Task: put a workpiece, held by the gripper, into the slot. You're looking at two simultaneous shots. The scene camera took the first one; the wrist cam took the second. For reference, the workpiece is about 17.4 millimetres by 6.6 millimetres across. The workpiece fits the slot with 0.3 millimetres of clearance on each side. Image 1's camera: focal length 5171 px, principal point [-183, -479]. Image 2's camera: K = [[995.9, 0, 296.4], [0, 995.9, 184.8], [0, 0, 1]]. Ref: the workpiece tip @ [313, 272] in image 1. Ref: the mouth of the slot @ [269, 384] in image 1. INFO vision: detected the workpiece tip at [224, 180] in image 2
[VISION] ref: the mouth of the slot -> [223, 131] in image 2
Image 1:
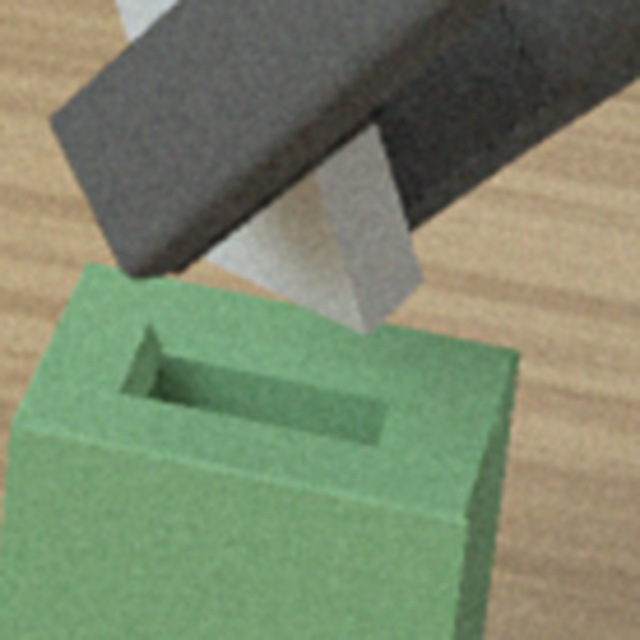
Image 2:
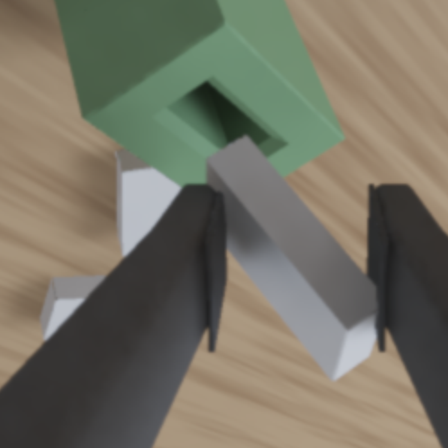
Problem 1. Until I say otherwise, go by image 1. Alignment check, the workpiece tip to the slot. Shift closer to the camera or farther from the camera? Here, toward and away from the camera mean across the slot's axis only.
Closer
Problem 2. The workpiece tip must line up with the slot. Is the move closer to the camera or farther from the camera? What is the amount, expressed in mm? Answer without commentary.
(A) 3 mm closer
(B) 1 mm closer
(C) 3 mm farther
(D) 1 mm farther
B
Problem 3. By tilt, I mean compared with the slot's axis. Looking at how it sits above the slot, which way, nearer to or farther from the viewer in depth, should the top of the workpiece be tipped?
Away from the viewer
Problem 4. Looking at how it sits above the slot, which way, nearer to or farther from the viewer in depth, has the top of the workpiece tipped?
Toward the viewer
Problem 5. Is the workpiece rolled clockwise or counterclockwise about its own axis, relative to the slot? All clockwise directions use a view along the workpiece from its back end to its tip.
Clockwise
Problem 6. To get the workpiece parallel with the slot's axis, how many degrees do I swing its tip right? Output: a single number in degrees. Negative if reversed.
-18
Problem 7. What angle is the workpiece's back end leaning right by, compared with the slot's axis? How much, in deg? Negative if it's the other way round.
-18
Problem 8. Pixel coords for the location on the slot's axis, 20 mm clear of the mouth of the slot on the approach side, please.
[293, 161]
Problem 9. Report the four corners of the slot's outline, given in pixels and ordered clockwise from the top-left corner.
[166, 336], [393, 383], [375, 434], [145, 385]
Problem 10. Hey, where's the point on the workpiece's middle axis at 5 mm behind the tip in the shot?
[297, 224]
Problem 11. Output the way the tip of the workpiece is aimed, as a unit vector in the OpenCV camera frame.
[0.29, 0.80, 0.52]
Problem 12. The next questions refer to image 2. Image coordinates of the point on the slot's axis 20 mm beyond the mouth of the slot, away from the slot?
[260, 237]
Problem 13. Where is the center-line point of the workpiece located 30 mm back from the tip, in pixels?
[358, 342]
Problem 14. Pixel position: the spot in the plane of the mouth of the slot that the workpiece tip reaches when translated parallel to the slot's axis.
[207, 129]
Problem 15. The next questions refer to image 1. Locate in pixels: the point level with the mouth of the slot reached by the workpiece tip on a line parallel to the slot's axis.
[301, 380]
